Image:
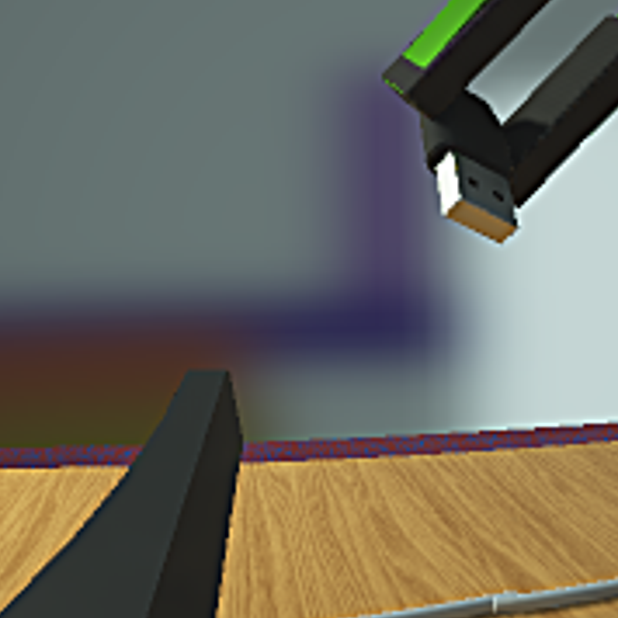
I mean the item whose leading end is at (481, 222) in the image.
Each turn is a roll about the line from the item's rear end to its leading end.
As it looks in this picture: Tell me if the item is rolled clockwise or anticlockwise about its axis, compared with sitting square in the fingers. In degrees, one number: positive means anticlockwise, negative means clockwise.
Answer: +14
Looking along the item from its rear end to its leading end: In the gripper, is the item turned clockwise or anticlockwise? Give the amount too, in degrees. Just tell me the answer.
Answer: Clockwise, 14°
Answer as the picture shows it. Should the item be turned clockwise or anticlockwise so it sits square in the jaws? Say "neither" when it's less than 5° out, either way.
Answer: Clockwise
